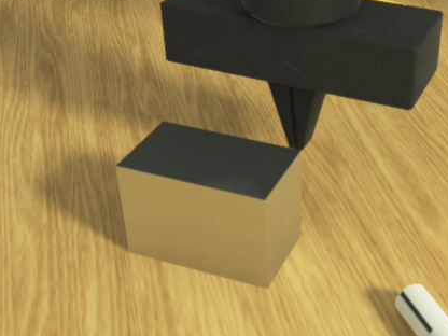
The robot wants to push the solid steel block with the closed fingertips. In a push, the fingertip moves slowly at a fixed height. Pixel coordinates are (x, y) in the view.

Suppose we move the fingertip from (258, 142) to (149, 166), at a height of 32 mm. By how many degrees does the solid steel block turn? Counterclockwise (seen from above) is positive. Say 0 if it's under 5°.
25
